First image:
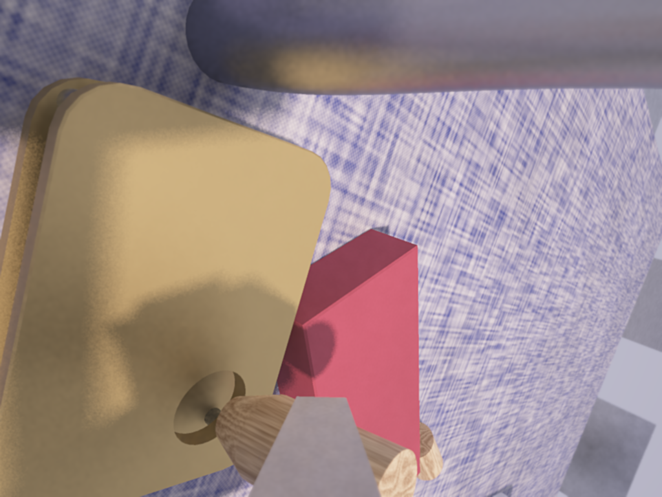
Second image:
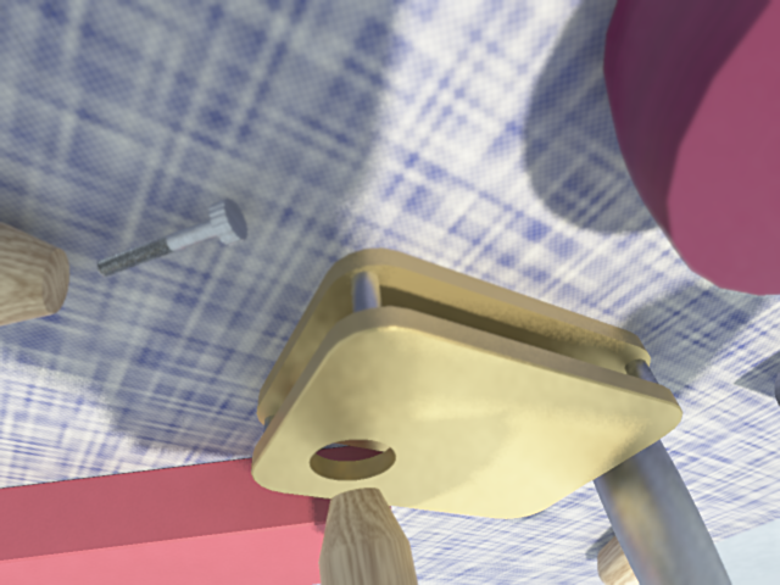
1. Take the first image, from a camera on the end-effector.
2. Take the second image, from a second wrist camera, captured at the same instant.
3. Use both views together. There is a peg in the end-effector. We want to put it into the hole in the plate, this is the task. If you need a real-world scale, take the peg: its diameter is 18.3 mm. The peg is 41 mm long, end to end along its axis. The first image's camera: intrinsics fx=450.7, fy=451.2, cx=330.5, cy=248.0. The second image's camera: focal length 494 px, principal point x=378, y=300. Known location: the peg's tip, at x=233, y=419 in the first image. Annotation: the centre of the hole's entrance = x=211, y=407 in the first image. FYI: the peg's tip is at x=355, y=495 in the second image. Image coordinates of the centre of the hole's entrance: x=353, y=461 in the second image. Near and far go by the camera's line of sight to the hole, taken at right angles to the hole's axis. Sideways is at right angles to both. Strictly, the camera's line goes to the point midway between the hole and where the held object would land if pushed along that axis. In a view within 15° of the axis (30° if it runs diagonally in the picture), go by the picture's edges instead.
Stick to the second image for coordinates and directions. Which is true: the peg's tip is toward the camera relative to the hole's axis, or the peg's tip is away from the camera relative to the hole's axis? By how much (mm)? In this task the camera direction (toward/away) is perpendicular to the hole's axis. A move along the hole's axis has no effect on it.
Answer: 1.6 mm away

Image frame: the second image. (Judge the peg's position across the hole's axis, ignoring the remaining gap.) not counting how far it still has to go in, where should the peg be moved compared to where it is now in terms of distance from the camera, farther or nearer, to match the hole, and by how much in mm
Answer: nearer, 1.6 mm

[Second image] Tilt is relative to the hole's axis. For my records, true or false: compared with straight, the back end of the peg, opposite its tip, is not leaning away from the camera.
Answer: False

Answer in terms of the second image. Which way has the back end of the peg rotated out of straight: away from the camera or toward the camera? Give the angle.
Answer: Away from the camera, 10°

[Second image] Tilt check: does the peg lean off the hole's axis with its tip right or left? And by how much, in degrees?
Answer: 6 deg left

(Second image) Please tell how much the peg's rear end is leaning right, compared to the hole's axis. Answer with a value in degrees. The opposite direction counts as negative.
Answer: 6
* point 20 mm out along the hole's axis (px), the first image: x=263, y=459
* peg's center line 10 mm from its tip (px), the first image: x=265, y=436
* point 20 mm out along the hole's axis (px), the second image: x=358, y=561
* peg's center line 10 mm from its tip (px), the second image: x=363, y=547
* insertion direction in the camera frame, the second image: [-0.09, -0.71, 0.70]
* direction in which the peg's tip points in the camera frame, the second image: [-0.19, -0.81, 0.56]
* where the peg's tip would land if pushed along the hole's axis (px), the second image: x=353, y=464
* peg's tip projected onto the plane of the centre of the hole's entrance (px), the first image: x=217, y=403
